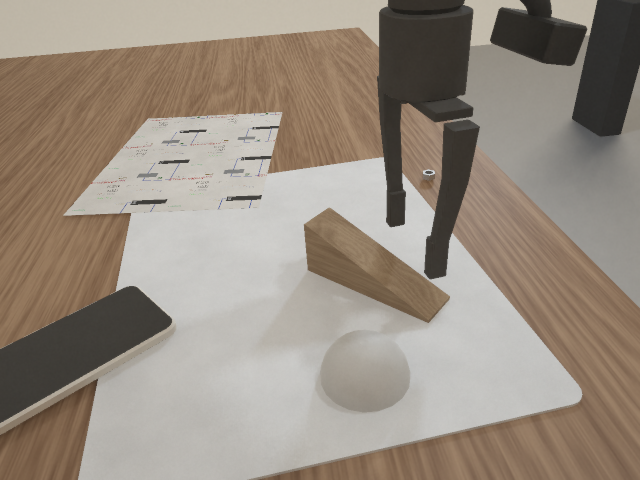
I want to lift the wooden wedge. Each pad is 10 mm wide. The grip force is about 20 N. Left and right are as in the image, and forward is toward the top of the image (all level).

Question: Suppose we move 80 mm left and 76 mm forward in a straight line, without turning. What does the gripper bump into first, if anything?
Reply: The wooden wedge
